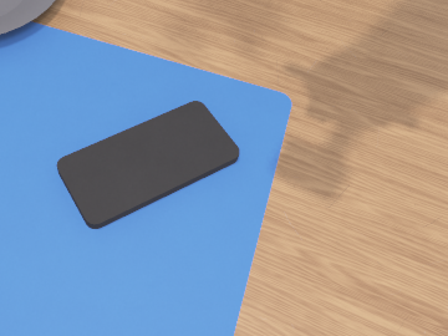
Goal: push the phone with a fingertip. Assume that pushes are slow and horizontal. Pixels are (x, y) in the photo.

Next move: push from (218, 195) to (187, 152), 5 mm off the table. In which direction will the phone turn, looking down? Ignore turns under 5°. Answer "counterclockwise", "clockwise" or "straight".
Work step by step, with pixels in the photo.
In the photo, it goes mostly up.
The center of mass is at (149, 160).
The push's line passes right of the center of mass.
Pushing up, right of the center of mass, turns it counterclockwise.
Answer: counterclockwise
